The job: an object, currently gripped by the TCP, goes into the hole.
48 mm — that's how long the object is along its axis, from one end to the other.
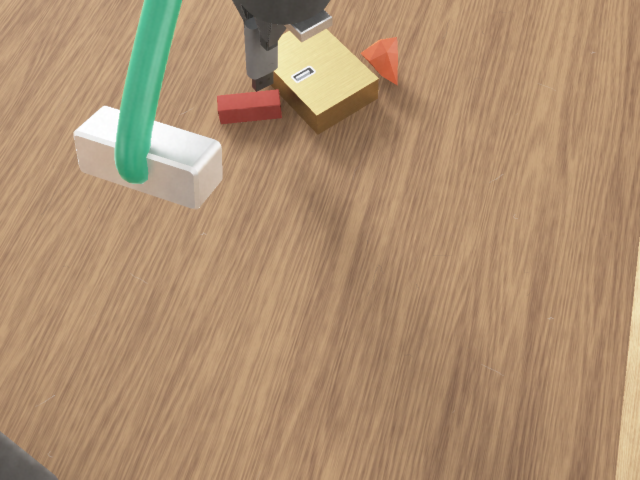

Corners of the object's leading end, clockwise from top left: (252, 87), (269, 79), (273, 83), (256, 92)
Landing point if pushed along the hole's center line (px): (264, 98)
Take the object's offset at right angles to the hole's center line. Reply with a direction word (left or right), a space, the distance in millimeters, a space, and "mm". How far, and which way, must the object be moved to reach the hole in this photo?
right 24 mm
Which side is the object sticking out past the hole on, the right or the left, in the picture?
left
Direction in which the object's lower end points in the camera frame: [-0.04, 0.55, 0.84]
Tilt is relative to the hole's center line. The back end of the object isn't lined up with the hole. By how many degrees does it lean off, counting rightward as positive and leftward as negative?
+4°
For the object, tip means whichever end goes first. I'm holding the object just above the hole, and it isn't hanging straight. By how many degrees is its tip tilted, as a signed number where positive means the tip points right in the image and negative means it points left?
-4°
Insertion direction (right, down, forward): [0.03, 0.51, 0.86]
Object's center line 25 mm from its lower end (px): (261, 53)
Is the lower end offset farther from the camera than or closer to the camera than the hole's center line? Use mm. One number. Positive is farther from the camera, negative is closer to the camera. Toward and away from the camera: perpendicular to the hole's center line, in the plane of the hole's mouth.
-16
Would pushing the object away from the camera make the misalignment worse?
No
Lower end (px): (262, 85)
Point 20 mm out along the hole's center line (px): (301, 50)
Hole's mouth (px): (303, 74)
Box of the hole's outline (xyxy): [292, 66, 314, 81]
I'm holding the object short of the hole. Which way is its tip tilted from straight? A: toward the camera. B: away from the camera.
A
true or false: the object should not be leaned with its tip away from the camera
false
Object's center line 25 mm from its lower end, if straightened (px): (258, 54)
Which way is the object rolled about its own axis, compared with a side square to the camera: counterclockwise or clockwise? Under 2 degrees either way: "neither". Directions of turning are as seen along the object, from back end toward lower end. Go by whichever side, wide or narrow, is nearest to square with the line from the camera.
Counterclockwise
